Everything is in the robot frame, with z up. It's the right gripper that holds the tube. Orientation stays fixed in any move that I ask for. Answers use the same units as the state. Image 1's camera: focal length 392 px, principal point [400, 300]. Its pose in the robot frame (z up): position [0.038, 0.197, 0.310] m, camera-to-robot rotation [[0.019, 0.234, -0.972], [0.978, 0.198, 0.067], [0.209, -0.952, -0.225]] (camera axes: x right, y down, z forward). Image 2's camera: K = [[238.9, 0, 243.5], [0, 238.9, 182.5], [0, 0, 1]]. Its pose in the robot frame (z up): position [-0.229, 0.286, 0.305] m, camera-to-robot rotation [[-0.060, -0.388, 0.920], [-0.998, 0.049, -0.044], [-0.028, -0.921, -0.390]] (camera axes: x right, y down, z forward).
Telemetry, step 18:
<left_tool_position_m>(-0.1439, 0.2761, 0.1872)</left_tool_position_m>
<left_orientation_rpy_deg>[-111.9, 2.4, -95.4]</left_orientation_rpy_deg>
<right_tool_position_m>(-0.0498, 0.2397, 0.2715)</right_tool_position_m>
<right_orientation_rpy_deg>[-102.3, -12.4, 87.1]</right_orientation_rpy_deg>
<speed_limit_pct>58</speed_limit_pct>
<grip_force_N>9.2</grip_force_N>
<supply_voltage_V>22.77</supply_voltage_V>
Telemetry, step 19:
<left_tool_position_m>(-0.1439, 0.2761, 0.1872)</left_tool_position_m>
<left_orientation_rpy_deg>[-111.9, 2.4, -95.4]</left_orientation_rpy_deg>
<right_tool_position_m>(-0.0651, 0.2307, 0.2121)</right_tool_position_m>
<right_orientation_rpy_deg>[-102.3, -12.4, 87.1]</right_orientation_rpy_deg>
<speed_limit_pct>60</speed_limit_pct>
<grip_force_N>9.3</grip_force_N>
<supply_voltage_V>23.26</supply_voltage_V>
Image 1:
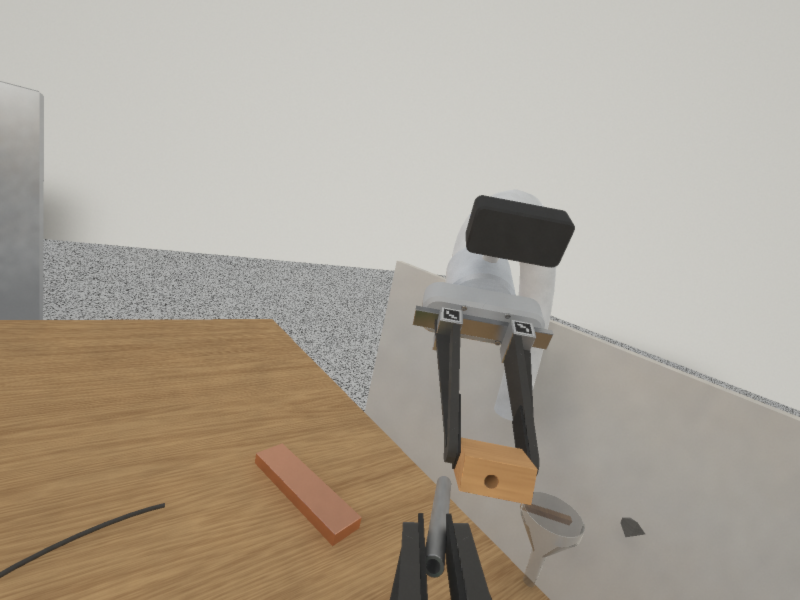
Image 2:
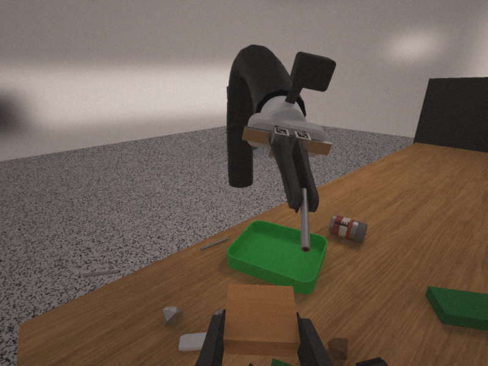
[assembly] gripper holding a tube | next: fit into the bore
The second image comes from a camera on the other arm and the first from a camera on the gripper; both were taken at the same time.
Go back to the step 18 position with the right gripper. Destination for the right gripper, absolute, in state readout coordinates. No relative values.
(-0.0498, 0.2397, 0.2715)
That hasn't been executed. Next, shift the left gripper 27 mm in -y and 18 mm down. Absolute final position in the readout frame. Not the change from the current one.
(-0.1439, 0.2491, 0.1692)
